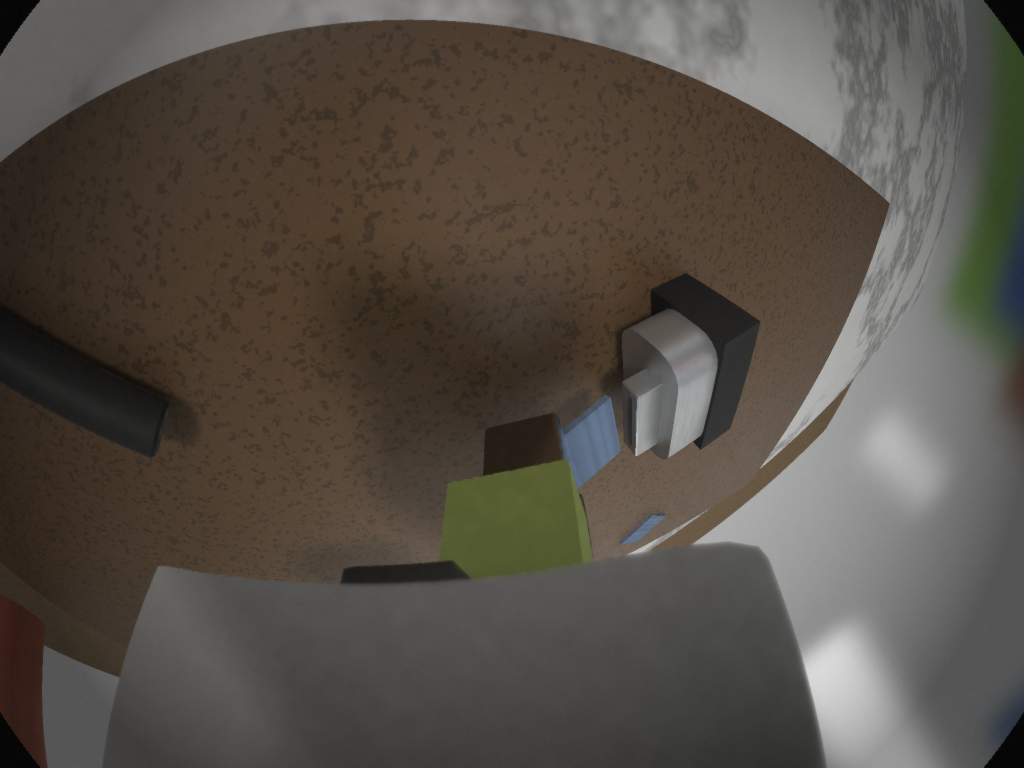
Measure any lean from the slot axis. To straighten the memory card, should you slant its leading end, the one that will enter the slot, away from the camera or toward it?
toward

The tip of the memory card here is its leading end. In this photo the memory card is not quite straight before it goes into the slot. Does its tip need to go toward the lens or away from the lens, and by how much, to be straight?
Toward the lens, 7°

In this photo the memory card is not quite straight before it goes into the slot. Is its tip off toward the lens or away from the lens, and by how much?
Away from the lens, 7°

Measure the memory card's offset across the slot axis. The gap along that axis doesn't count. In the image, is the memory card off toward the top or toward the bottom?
Top

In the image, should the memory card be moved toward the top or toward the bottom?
Bottom

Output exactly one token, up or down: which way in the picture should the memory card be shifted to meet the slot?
down

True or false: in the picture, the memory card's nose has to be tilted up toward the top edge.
False

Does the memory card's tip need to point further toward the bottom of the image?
Yes

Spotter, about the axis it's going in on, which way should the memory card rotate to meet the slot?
Clockwise

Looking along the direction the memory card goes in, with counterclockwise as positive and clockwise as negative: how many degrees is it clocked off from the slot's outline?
8°

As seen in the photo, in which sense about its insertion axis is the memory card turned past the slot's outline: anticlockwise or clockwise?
anticlockwise
